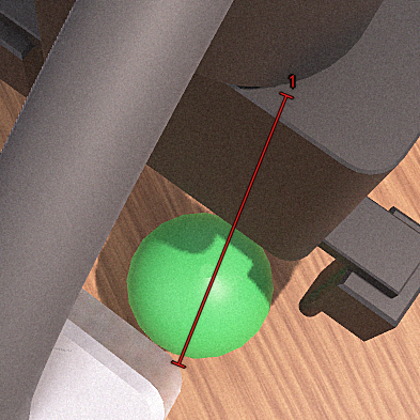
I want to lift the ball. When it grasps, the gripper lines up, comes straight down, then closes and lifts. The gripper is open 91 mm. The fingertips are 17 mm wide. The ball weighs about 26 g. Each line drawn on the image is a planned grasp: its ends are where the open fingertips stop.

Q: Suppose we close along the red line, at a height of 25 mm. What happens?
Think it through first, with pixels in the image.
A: Open fingertips: [178, 364] and [286, 95]
Way in: clear.
The fingers overlap it by 19 mm from their tips.
Width at the pads: 42 mm
Once gripped, the pads press on it about 10° from head-on.
Weight: about 26 g
Center of mass: [199, 285], 3 mm horizontally from the middle of where it's gripped
The pads can hold that.
Answer: It's held firmly, and lifts cleanly.
